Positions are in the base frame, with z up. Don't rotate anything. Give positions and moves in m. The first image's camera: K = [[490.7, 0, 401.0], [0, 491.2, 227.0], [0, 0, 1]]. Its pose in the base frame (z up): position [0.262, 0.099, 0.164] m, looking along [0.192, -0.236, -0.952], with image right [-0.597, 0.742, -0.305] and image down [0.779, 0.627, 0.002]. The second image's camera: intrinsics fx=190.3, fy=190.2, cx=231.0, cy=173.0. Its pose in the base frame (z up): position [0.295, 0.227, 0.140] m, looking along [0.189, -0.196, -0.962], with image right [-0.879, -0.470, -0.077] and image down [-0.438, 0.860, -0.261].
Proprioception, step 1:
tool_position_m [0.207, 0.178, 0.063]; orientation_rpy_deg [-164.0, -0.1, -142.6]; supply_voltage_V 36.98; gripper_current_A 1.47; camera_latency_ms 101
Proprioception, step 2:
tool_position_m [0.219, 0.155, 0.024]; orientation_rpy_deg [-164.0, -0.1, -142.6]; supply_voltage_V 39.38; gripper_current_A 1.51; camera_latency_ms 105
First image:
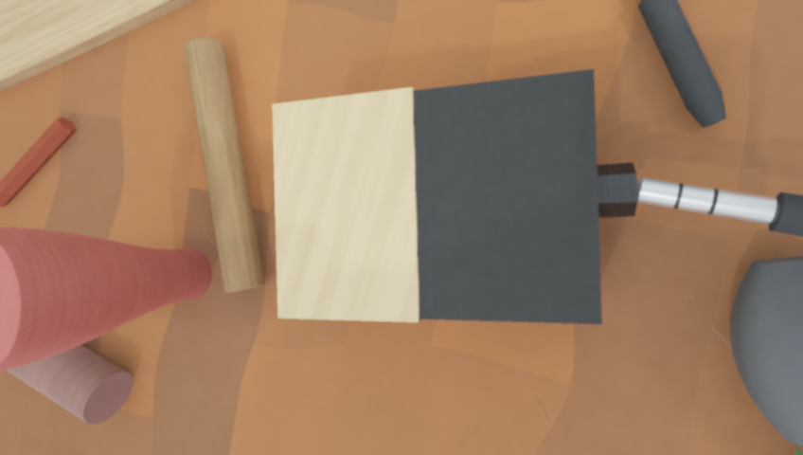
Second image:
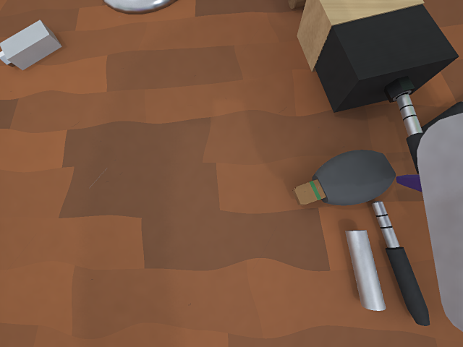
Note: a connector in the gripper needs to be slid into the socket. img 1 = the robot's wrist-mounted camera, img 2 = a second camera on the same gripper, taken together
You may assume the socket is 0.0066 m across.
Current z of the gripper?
0.024 m
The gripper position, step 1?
[0.207, 0.178, 0.063]
